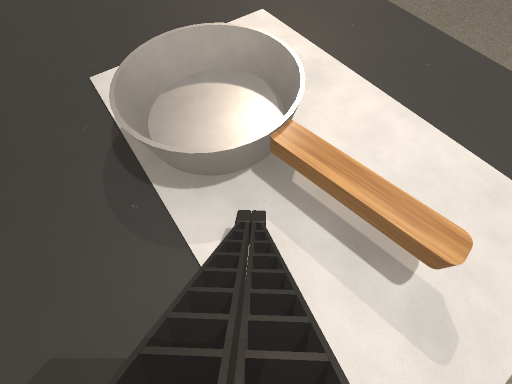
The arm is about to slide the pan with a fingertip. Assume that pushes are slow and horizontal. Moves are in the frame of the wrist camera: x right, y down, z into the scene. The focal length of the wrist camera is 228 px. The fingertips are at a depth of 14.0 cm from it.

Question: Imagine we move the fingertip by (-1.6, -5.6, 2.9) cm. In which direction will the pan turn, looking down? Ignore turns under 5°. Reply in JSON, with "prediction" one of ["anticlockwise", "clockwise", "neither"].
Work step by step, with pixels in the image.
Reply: The push goes from (251, 221) to (230, 140).
In the image, it goes mostly up.
The center of mass is at (222, 108). Projected to the push's height, it's at (221, 103).
The push's line passes through the center of mass.
Pushing up, through the center of mass, slides it with almost no turn.
Answer: {"prediction": "neither"}

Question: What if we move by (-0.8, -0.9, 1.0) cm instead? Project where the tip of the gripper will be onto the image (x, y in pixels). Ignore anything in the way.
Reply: (240, 205)

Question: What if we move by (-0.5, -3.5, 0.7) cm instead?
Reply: (244, 166)

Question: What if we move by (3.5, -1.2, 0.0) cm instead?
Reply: (308, 202)
